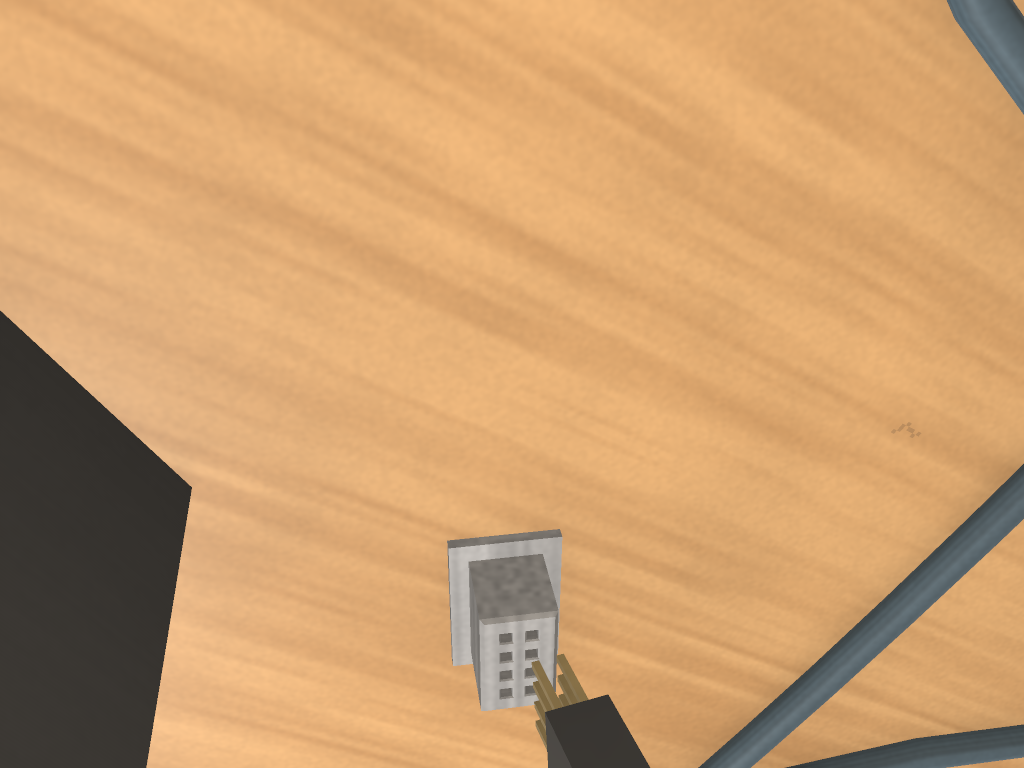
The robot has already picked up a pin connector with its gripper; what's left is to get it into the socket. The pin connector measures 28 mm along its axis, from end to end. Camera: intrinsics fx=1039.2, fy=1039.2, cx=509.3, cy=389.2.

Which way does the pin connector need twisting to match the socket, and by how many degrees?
Clockwise, 2°

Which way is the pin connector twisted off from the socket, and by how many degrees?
Counterclockwise, 2°

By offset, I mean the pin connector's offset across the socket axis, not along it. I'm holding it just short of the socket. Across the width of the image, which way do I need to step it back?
To the left.

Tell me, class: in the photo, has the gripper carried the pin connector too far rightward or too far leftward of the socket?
It has carried it too far rightward.

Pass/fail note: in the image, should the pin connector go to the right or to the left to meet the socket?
To the left

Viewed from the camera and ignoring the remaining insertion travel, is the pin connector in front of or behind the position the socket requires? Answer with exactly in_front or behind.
behind

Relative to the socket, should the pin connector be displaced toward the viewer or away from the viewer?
Toward the viewer

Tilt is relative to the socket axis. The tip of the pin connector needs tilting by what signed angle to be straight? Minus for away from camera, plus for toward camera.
+4°

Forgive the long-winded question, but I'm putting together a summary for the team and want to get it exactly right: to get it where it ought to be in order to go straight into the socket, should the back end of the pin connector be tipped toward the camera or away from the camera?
Away

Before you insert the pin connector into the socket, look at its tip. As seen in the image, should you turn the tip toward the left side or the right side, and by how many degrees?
The right side, 9 degrees

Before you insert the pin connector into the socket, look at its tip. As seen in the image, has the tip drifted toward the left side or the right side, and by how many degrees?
The left side, 9 degrees
